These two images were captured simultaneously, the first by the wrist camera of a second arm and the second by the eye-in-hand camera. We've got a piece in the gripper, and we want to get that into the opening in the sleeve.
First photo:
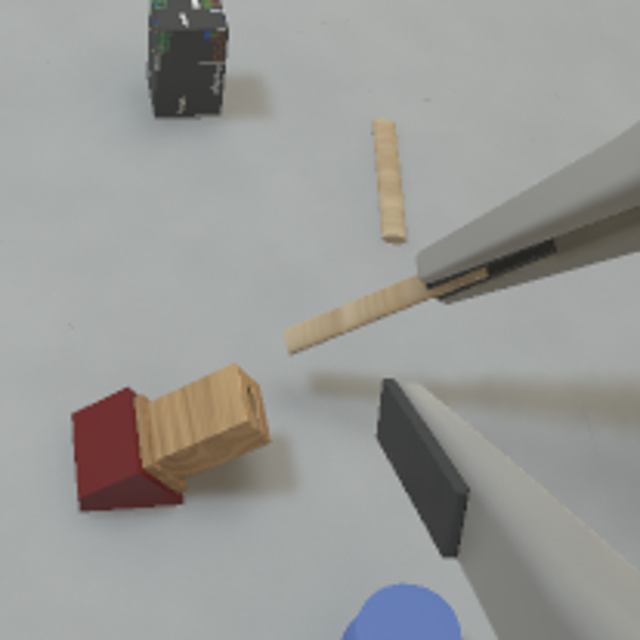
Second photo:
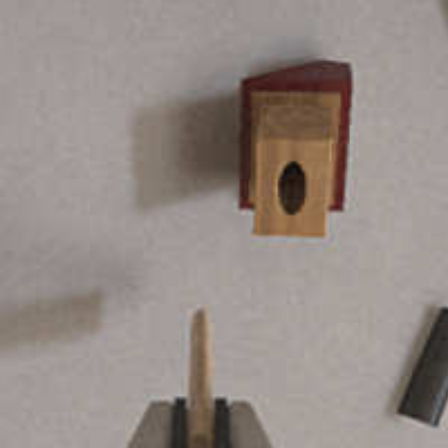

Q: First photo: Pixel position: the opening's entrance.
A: (253, 402)
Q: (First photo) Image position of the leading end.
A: (288, 342)
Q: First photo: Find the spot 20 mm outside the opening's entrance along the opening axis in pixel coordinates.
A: (323, 371)
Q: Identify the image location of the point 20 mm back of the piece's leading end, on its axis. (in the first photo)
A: (351, 316)
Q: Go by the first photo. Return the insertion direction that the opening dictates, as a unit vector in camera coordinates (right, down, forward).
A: [-0.80, 0.39, 0.46]
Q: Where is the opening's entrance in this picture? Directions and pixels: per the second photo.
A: (291, 188)
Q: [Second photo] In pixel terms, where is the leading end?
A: (201, 330)
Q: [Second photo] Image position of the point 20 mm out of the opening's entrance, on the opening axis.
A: (290, 224)
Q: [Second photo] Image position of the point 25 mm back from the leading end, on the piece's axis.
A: (200, 375)
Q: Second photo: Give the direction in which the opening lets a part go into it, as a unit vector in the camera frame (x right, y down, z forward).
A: [0.11, -0.49, 0.86]
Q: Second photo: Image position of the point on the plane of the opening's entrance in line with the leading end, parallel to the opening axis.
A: (204, 315)
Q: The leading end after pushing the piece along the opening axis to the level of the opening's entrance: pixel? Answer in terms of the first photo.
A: (265, 352)
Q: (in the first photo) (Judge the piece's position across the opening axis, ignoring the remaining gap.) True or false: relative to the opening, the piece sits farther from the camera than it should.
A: True
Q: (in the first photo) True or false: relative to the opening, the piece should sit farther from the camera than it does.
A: False
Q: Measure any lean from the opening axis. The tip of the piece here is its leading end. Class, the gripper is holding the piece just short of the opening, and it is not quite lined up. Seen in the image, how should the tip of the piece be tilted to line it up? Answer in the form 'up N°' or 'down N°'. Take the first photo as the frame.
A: down 3°
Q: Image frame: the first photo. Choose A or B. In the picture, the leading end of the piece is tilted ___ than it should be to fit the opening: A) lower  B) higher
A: B
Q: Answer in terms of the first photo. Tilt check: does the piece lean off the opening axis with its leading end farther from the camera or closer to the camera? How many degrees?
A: 9 deg farther
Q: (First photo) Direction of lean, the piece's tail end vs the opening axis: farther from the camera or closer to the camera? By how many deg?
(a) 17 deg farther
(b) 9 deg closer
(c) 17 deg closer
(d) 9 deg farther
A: b
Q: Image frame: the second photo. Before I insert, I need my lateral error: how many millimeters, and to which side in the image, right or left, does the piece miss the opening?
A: 12.5 mm, left
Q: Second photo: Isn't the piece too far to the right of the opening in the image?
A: No
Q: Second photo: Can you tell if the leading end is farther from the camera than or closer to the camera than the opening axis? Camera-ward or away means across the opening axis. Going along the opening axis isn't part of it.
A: farther
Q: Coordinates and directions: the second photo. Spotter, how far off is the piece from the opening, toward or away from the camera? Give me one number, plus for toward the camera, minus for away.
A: -27.0 mm
